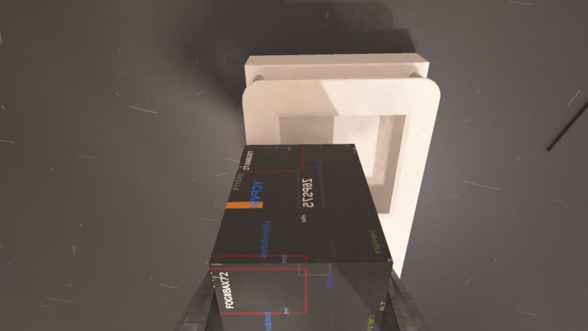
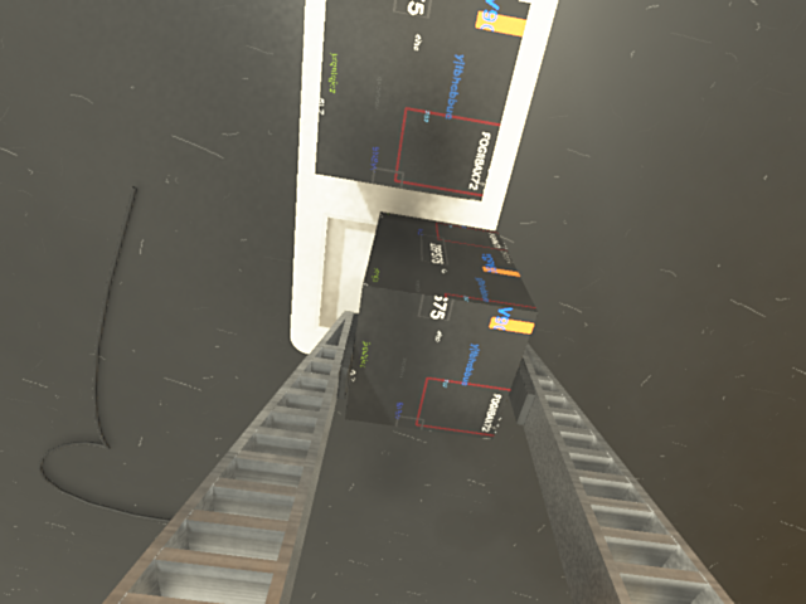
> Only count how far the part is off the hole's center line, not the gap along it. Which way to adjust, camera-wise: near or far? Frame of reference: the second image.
Far.
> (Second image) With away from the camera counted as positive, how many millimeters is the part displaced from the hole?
-8 mm
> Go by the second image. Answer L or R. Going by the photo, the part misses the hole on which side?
R
